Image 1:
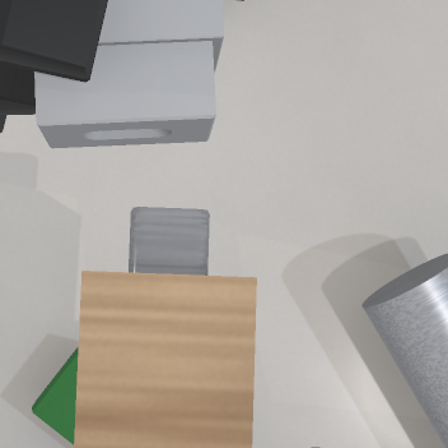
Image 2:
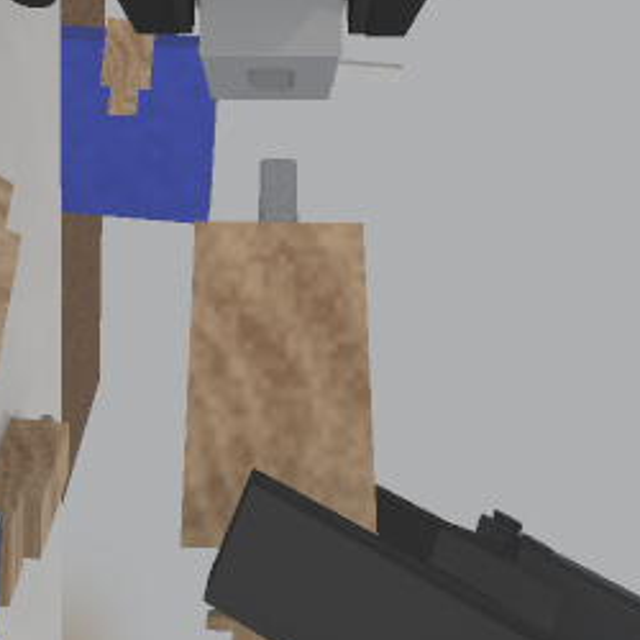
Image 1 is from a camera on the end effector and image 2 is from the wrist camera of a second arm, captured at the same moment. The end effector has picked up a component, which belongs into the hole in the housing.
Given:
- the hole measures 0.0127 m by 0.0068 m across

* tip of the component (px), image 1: (170, 209)
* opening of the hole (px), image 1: (127, 134)
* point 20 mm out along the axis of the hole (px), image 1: (133, 273)
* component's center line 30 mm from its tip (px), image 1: (162, 424)
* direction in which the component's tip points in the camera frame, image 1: [0.04, -0.99, 0.10]
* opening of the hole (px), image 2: (270, 80)
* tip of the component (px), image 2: (278, 167)
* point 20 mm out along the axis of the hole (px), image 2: (269, 226)
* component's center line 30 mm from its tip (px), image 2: (277, 404)
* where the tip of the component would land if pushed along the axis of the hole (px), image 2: (278, 90)
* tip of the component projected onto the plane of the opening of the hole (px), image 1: (166, 131)
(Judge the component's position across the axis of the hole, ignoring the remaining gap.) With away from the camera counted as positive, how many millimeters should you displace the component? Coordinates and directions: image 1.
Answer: 1.1 mm
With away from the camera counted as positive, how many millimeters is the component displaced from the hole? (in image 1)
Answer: -1.1 mm
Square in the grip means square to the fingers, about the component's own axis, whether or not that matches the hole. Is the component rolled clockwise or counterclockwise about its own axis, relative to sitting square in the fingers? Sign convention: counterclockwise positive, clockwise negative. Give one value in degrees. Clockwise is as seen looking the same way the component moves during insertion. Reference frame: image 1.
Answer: 0
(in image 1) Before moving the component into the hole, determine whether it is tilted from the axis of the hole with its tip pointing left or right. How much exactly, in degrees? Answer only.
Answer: right, 5°
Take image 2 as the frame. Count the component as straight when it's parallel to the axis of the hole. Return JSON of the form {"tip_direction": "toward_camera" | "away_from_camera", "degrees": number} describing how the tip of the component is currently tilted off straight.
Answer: {"tip_direction": "away_from_camera", "degrees": 5}
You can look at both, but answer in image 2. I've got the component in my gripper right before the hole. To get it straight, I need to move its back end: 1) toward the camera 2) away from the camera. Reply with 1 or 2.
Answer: 2
